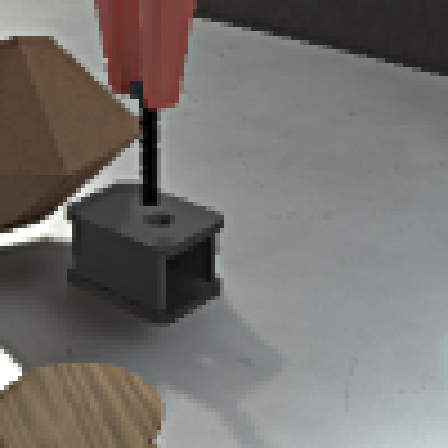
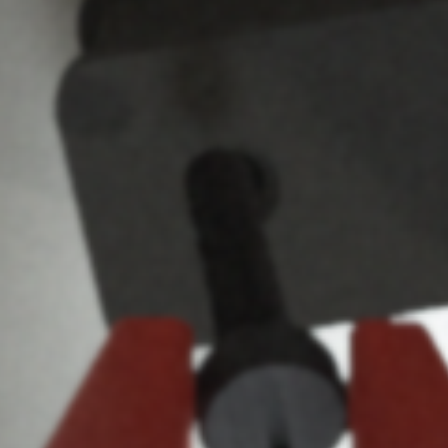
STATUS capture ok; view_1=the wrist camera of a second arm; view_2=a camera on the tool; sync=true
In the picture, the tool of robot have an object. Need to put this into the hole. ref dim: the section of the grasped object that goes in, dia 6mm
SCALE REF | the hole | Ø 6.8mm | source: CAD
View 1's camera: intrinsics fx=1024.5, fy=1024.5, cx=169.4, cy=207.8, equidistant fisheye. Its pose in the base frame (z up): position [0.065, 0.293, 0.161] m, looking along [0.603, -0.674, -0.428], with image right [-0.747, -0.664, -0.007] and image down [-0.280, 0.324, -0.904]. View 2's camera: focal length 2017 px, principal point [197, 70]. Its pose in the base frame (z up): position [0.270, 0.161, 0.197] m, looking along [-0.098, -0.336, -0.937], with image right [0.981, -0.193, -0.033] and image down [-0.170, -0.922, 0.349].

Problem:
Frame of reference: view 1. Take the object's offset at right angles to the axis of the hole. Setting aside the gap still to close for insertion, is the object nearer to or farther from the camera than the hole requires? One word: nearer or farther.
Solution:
nearer
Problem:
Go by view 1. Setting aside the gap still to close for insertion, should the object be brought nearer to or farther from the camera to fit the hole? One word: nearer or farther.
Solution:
farther
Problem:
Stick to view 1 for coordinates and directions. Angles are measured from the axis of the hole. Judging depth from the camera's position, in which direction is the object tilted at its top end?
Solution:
Away from the camera's position
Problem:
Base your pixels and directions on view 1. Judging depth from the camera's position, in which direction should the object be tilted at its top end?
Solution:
Toward the camera's position
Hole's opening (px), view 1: [159, 219]
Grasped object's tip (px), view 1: [150, 204]
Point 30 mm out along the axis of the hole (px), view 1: [158, 126]
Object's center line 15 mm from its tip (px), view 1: [149, 154]
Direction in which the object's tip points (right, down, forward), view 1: [0.01, 0.97, 0.26]
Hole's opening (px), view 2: [229, 188]
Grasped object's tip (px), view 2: [215, 175]
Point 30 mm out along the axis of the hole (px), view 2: [221, 342]
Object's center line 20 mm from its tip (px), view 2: [245, 298]
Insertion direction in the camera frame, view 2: [0.03, -0.35, 0.94]
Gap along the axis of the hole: 0.7 cm
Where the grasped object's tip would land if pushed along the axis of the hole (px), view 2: [217, 145]
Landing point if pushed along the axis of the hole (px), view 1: [150, 224]
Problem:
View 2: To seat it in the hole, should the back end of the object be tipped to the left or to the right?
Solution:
left
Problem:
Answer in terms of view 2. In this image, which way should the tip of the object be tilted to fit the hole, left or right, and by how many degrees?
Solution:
Right, 8 degrees
